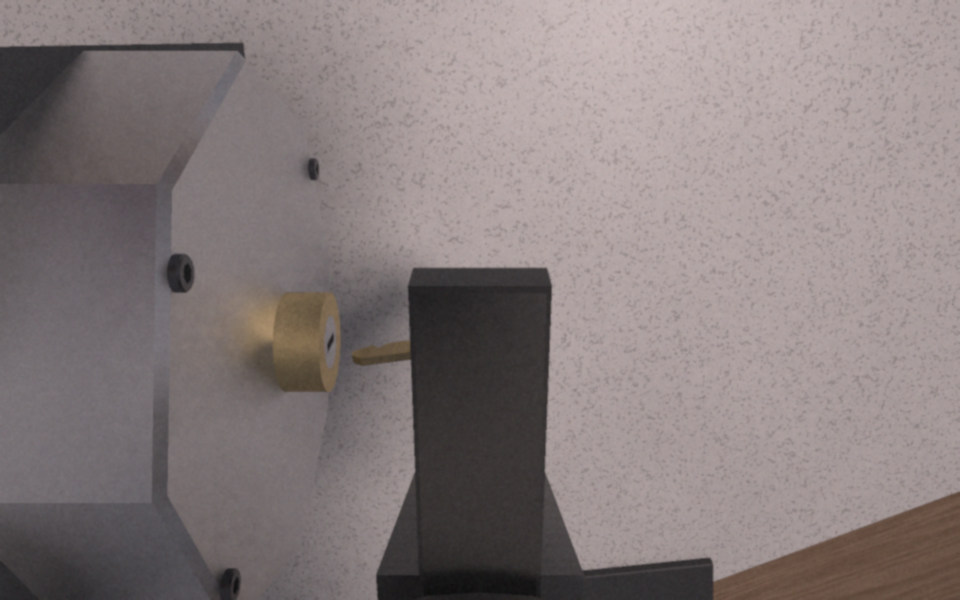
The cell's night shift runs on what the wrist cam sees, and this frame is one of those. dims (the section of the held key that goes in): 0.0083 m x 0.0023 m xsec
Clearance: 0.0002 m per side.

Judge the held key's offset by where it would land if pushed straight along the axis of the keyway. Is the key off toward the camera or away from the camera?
away from the camera

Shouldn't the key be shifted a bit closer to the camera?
Yes

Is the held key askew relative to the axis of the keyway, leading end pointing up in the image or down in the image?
Down

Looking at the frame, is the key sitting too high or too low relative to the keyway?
Too low

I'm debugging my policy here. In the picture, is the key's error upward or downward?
Downward

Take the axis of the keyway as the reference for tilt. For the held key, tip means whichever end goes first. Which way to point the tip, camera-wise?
Toward the camera.

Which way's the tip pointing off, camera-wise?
Away from the camera.

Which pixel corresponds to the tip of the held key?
x=353, y=357

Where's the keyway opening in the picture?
x=330, y=342

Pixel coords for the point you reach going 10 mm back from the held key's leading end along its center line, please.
x=389, y=352

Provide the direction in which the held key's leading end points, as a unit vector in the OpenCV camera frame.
[-0.99, 0.13, 0.05]

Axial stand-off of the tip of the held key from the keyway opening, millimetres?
5.7 mm

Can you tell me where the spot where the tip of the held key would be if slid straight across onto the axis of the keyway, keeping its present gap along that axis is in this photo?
x=351, y=342

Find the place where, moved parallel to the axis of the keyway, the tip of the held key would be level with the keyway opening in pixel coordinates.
x=332, y=357
